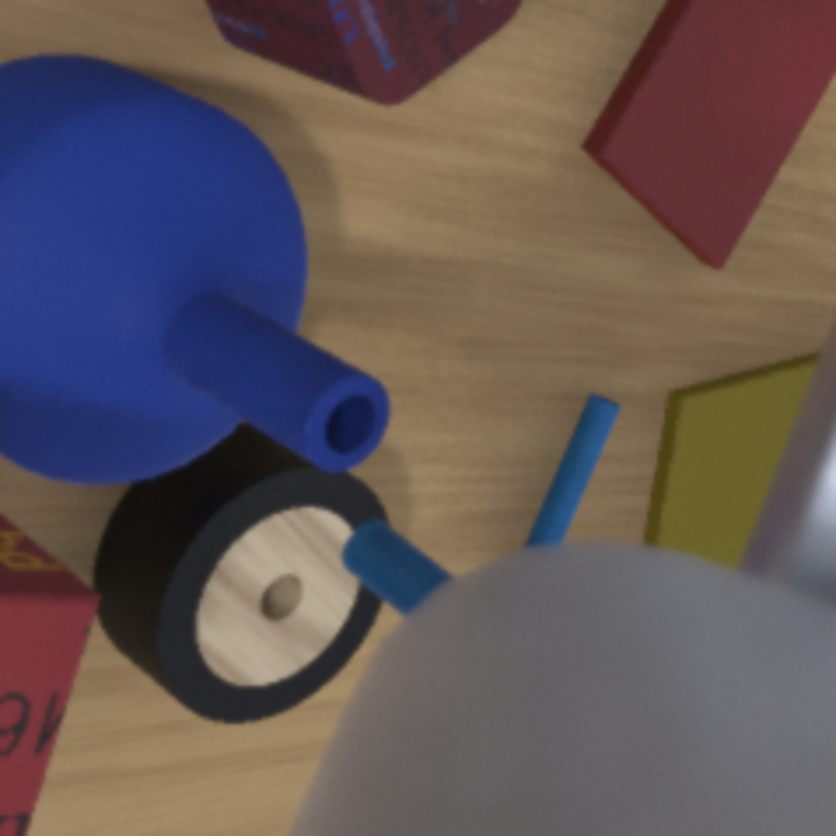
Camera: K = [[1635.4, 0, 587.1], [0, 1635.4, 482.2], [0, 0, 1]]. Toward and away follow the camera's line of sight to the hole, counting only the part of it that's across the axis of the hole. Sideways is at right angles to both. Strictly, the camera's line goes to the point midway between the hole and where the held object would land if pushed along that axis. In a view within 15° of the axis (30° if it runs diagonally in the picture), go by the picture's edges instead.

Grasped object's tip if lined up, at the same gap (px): (413, 462)
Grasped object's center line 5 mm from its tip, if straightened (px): (394, 565)
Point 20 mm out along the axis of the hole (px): (460, 490)
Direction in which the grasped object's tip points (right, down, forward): [-0.67, -0.45, 0.59]
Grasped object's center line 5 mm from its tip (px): (393, 567)
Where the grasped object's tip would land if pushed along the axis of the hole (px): (305, 505)
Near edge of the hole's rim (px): (331, 411)
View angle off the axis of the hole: 45°
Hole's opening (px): (350, 424)
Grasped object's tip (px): (366, 546)
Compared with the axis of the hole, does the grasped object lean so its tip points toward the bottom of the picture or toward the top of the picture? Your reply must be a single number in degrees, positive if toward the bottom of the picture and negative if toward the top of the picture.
-4
